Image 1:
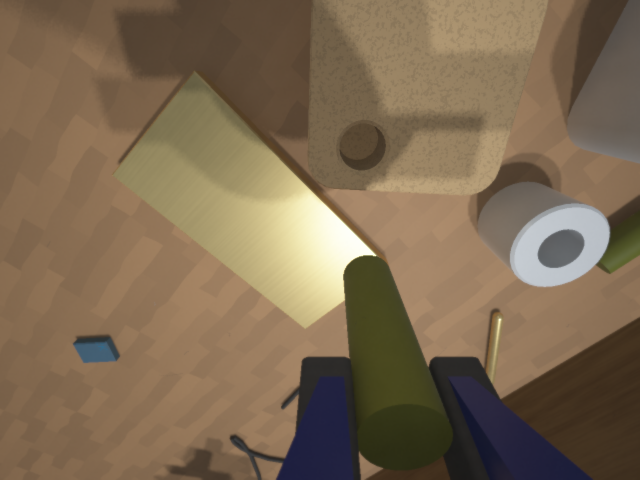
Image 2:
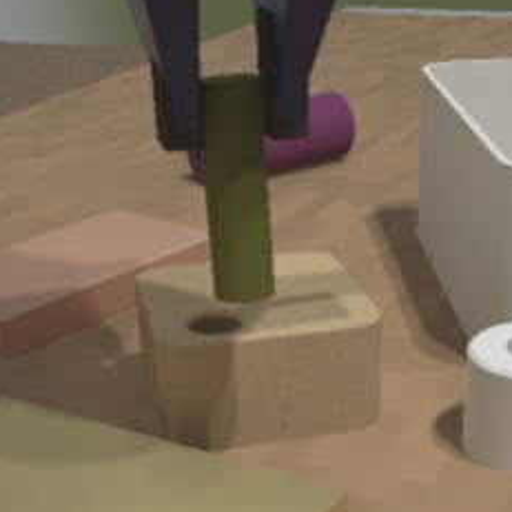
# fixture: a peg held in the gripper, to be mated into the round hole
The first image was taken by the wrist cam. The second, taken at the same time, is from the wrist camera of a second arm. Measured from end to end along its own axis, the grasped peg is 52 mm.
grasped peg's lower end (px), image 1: (366, 276)
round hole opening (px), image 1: (362, 148)
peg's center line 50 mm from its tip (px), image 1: (401, 428)
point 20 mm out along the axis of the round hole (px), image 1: (370, 161)
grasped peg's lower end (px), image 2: (245, 294)
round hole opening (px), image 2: (214, 322)
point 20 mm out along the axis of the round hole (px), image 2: (210, 256)
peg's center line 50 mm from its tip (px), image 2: (228, 86)
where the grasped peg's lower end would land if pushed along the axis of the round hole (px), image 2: (249, 372)
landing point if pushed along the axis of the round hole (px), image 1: (360, 244)

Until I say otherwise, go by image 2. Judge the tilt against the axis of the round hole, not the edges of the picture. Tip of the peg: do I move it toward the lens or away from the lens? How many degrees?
Away from the lens, 4°

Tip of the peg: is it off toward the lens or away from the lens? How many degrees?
Toward the lens, 4°

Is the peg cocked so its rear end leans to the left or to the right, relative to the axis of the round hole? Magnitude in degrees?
left, 1°

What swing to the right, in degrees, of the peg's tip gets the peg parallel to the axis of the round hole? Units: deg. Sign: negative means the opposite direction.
-1

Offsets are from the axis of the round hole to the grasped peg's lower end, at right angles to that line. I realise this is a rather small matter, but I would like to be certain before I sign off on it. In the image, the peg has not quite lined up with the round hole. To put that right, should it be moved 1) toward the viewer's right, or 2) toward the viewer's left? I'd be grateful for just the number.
2

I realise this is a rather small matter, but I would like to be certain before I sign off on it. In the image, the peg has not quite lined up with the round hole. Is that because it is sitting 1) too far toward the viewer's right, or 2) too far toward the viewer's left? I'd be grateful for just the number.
1

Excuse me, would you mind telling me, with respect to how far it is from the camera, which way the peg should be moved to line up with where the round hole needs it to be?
Farther from the camera

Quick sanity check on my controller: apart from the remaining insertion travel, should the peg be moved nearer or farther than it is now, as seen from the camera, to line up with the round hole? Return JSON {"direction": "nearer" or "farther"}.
{"direction": "farther"}

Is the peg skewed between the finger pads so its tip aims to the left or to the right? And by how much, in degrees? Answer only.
right, 1°
